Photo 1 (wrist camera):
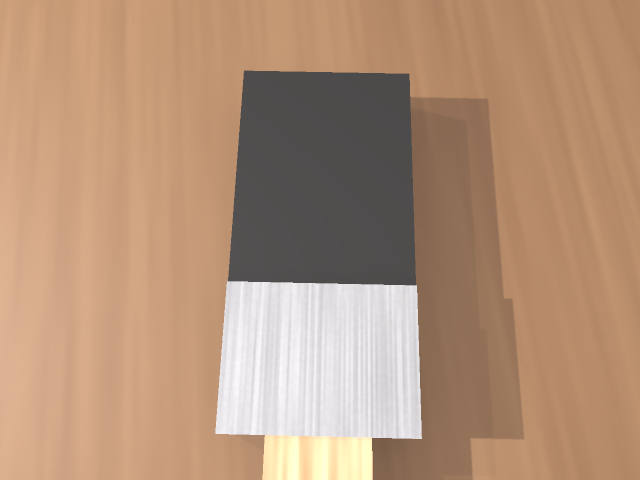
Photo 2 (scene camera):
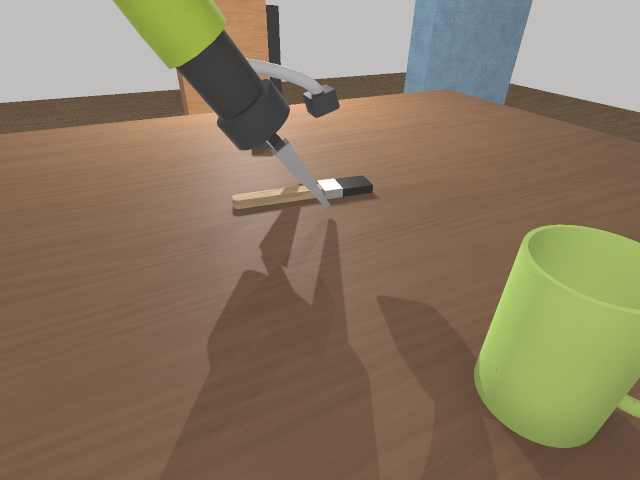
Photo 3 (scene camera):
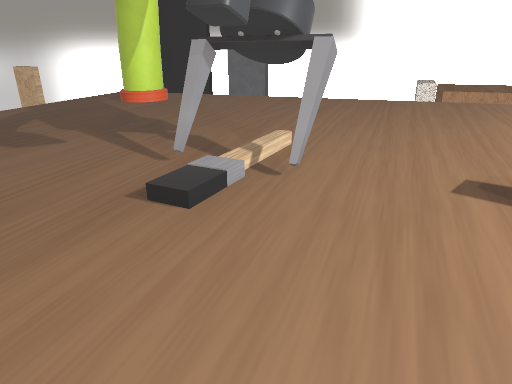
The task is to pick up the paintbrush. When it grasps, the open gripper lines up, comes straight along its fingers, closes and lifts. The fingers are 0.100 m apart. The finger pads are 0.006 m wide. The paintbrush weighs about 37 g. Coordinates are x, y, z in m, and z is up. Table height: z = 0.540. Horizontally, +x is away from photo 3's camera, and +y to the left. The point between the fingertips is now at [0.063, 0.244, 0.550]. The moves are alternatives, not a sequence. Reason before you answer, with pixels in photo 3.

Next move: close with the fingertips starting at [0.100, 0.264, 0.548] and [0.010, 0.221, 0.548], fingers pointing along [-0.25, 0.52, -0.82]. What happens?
Open fingertips: [212, 148] and [261, 180]
Their height above the table: 0.008 m
Way in: clear.
The fingers overlap it by 0.007 m from their tips.
They meet a corner or a slope.
That's too steep for friction to hold.
Answer: It slips out of the fingers as they lift.

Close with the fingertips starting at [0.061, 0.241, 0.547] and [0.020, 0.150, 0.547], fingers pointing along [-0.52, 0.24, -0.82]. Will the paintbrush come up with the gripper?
Open fingertips: [235, 161] and [361, 176]
Their height above the table: 0.007 m
Way in: a finger hits the paintbrush at [239, 154].
Answer: No.

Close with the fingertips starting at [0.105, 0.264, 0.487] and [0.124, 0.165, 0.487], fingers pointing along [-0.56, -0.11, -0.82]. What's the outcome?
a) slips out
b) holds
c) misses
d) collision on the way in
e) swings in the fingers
Open fingertips: [216, 207] and [314, 199]
Their height above the table: -0.053 m
Way in: a finger hits the table at [210, 145].
Answer: d

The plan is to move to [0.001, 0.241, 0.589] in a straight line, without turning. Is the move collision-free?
Path of the gripper's tip: [231, 157] to [228, 123]
Height above the table: 0.010 m to 0.049 m
Nothing is in the way.
Answer: Yes

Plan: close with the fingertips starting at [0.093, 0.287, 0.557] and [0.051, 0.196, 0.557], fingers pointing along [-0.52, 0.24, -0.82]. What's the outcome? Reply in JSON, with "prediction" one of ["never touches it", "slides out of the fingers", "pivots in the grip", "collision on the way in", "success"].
Open fingertips: [184, 141] and [292, 152]
Their height above the table: 0.017 m
Way in: clear.
Between the pads: nothing. They close 0.004 m short of it.
Answer: {"prediction": "never touches it"}
